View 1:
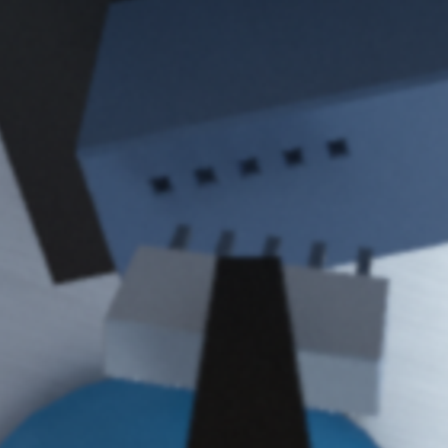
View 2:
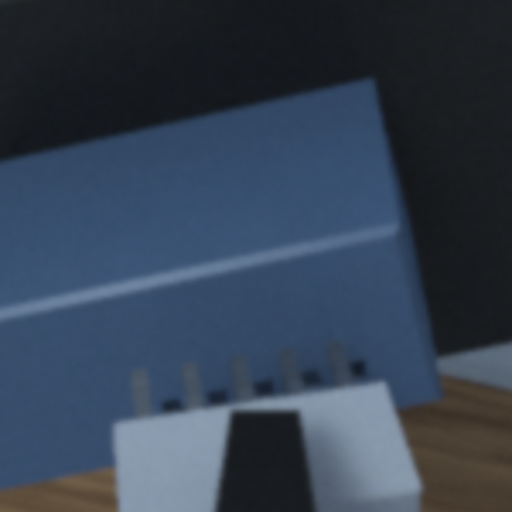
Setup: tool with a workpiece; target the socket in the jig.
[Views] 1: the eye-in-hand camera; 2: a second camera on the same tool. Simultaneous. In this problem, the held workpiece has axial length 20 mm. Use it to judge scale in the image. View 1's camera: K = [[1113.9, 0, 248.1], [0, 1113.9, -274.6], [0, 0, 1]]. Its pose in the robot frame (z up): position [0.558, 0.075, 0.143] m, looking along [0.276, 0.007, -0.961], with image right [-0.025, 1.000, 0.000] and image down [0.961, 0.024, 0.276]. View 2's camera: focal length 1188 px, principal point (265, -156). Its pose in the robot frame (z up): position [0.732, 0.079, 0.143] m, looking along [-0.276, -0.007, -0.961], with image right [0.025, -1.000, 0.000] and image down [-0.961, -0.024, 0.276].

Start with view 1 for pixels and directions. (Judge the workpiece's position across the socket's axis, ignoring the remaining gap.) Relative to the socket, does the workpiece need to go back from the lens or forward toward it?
Forward toward the lens, 6.9 mm.
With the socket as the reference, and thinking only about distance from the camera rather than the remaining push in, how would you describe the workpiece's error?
Further from the camera than the target
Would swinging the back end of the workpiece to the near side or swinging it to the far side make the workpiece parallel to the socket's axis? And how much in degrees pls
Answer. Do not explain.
far side, 8 degrees
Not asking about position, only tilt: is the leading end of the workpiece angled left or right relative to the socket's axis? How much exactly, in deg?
right, 11 degrees
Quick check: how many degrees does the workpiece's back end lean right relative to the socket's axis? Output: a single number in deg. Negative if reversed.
-11
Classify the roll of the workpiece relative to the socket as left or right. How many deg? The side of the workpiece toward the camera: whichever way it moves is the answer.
right, 14 degrees
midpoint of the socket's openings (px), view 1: (249, 167)
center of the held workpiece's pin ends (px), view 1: (274, 242)
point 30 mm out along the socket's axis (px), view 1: (249, 396)
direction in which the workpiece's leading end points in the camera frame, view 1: [0.19, -0.15, 0.97]
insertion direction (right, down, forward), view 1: [0.00, -0.28, 0.96]
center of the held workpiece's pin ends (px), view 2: (237, 361)
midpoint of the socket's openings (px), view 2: (264, 390)
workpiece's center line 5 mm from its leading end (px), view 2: (246, 400)
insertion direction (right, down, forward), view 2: [0.00, -0.28, 0.96]
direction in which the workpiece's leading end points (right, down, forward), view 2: [-0.19, -0.39, 0.90]
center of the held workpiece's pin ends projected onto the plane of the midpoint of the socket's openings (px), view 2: (238, 337)
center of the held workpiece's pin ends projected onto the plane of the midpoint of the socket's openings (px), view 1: (273, 219)
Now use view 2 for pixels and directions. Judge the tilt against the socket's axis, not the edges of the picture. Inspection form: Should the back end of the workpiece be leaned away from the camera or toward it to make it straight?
The back end should be leaned 7° toward the camera.
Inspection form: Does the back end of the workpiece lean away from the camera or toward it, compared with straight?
The back end leans 7° away from the camera.
